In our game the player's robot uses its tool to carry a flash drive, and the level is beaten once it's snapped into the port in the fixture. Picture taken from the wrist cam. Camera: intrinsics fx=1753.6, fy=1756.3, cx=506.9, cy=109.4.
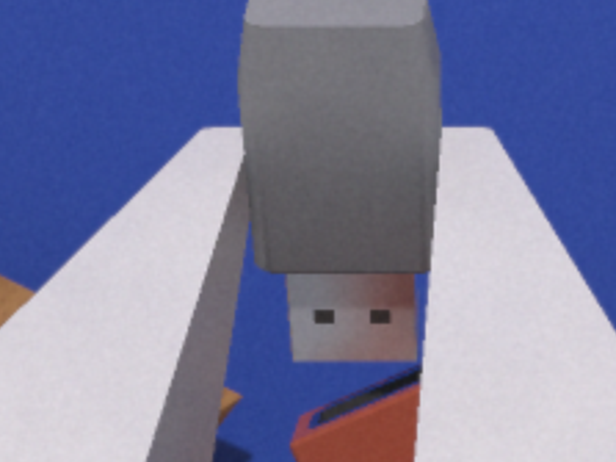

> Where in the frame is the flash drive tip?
x=356, y=347

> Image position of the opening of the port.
x=376, y=393

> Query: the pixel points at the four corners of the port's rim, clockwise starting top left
x=321, y=412, x=435, y=363, x=434, y=374, x=317, y=425

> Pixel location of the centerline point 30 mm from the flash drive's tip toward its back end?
x=340, y=84

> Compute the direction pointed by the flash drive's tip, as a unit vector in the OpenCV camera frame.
[0.00, 0.84, 0.54]

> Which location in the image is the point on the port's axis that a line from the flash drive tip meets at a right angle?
x=356, y=347

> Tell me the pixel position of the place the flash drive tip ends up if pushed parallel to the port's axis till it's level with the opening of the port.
x=377, y=393

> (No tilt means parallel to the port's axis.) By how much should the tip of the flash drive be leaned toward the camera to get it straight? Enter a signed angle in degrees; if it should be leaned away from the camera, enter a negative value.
32°

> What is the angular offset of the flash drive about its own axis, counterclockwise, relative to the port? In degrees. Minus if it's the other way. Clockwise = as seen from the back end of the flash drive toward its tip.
-7

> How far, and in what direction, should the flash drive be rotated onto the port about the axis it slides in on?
7 degrees counterclockwise

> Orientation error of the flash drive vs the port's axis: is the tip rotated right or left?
Left

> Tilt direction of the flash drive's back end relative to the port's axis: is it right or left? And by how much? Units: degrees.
Right, 16 degrees

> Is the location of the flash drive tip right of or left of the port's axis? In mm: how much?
0 mm
